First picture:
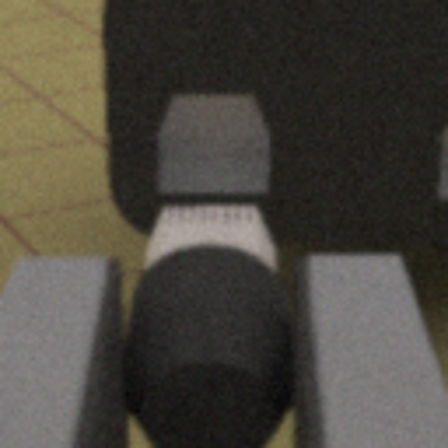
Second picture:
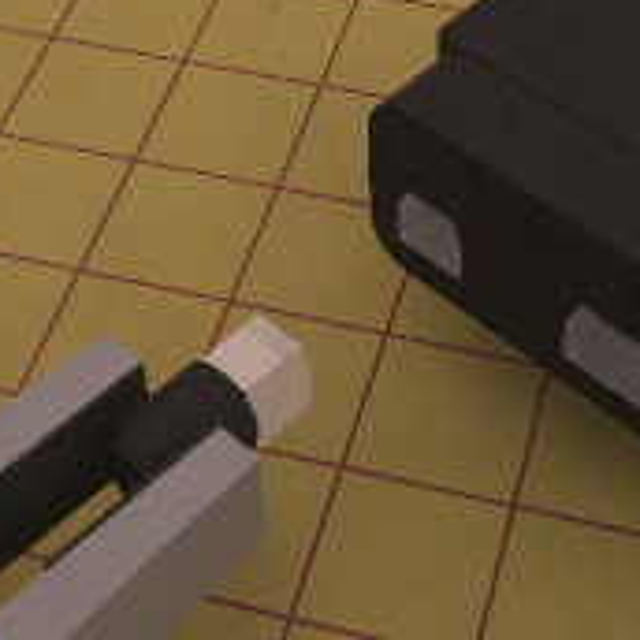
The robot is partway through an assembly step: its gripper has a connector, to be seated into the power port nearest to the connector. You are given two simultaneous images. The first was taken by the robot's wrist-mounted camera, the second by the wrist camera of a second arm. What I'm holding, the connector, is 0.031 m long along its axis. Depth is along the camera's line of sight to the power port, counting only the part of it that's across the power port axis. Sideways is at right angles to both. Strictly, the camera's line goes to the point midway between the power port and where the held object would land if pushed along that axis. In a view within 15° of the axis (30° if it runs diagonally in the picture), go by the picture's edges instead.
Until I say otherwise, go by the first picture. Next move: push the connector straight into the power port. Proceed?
Yes. It's lined up and straight, so guide it straight in.
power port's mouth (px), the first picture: (213, 145)
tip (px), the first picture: (210, 260)
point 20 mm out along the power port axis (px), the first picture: (210, 207)
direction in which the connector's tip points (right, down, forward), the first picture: [-0.01, -0.45, 0.89]
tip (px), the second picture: (281, 354)
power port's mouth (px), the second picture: (429, 232)
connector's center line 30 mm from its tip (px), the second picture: (135, 476)
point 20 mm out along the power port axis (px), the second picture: (343, 302)
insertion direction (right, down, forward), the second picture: [0.70, -0.46, 0.54]
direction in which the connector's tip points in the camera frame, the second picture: [0.69, -0.47, 0.55]
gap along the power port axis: 33.7 mm
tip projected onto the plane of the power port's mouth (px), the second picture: (430, 233)
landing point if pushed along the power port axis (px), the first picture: (215, 145)
